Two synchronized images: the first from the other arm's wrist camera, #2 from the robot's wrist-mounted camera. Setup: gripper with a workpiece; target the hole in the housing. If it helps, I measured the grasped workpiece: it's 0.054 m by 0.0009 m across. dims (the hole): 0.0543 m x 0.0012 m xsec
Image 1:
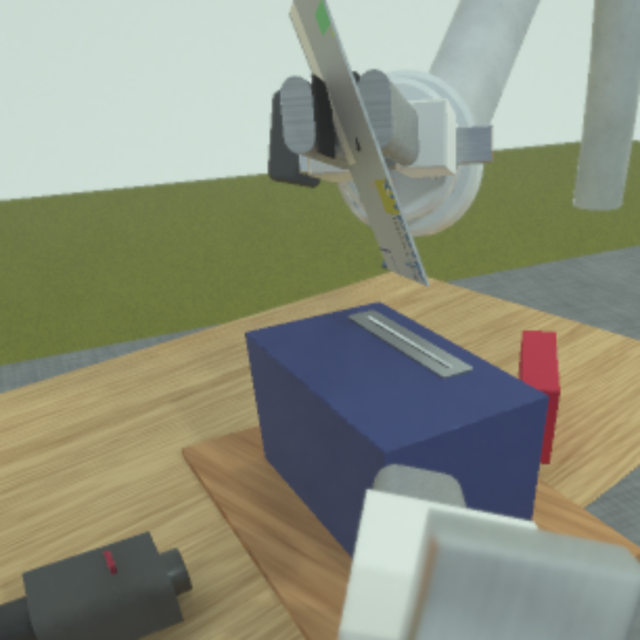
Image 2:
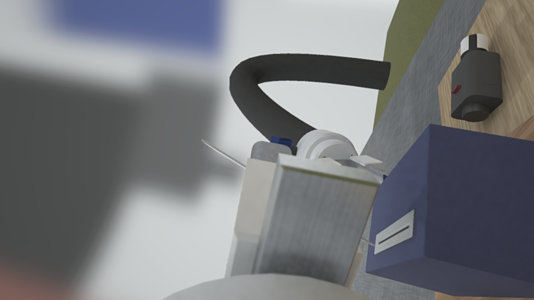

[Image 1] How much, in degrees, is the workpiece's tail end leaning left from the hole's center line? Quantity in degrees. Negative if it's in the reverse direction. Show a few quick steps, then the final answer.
Tip at (407, 277)
50 mm back along its center line: (349, 123)
If it were straight, that would be at (405, 111)
The difference has a component of 57.9 px left
At about 3.23 px/mm, that's 57.9 / 3.23 = 17.9 mm
Its tail end leans asin(17.9 / 50) = 21° that way, so its tip points right
So: 21
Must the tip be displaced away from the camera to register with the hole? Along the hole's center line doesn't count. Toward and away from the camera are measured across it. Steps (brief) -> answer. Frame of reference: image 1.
Image 1: tip at (407, 277), hole at (405, 339)
Image 2: tip at (353, 234), hole at (390, 235)
Let g be the gap along the axis, d the offset away from image 1's camera, and s the offset to the right in image 1
s ≈ 0.9 mm
In image 1 it looks 21.2 mm out along the axis: 0.92 g + 0.38 d = 21.2
In image 2 it looks 17.1 mm out along the axis: 0.97 g - 0.24 d + 0.08 s = 17.1
Solving: g = 19.6 mm, d = 8.3 mm
So: no
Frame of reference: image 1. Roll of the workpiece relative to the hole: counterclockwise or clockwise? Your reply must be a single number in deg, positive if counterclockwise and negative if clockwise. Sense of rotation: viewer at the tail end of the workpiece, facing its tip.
-16
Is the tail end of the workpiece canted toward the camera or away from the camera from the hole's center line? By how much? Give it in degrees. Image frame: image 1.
6° away
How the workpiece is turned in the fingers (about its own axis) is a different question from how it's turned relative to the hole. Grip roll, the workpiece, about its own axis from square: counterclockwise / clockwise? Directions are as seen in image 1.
counterclockwise
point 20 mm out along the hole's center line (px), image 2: (352, 226)
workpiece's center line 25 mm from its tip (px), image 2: (311, 208)
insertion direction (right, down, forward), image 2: [0.96, 0.20, -0.18]
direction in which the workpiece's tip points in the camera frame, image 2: [0.85, 0.52, -0.02]
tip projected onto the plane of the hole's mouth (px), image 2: (393, 243)
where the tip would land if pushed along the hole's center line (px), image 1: (407, 331)
